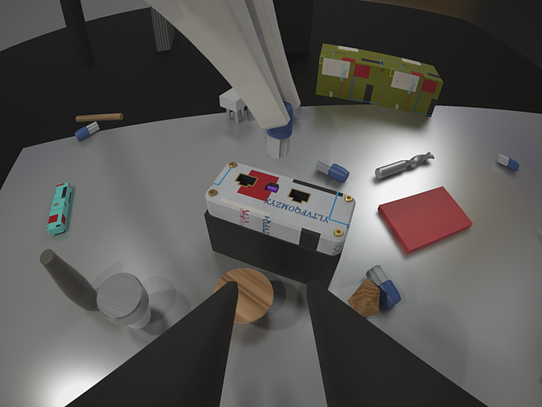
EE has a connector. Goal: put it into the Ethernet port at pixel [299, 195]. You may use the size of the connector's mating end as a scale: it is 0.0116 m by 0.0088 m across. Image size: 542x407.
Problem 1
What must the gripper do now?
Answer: Move the connector 15.4 mm right and 6.0 mm to the near side. Then slide it straight in.

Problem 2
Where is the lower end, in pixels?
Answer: (277, 153)

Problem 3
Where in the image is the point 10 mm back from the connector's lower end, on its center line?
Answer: (278, 139)

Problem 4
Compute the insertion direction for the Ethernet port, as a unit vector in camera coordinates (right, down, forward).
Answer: [-0.02, 0.66, 0.75]

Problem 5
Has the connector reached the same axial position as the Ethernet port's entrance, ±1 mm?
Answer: No

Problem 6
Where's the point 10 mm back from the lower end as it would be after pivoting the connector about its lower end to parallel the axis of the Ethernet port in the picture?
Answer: (278, 139)

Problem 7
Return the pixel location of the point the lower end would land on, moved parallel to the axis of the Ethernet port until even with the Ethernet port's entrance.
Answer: (276, 186)
